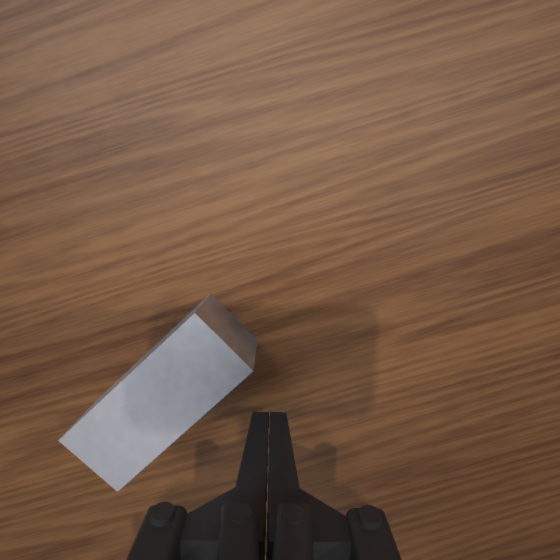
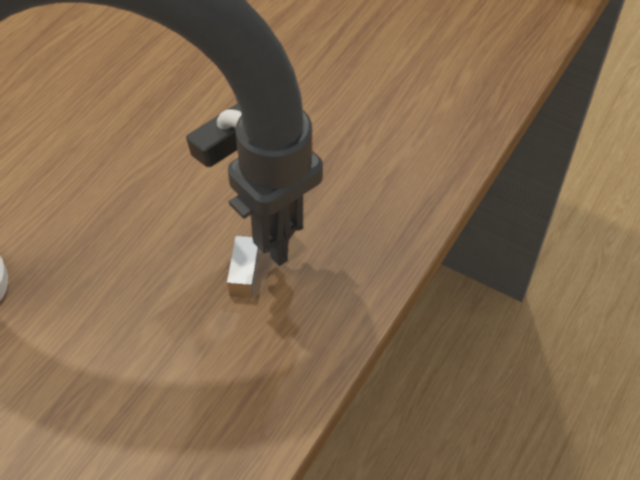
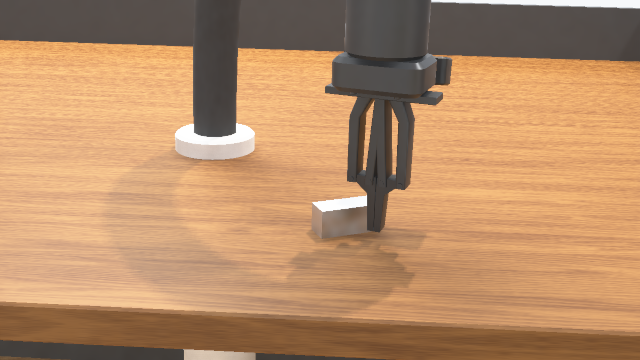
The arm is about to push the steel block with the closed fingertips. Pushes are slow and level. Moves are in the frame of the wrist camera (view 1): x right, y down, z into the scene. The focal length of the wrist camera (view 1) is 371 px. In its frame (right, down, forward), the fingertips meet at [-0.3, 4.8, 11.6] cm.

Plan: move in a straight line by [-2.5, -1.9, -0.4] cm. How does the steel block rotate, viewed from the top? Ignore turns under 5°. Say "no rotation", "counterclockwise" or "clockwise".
counterclockwise

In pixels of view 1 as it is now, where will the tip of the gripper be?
[186, 375]
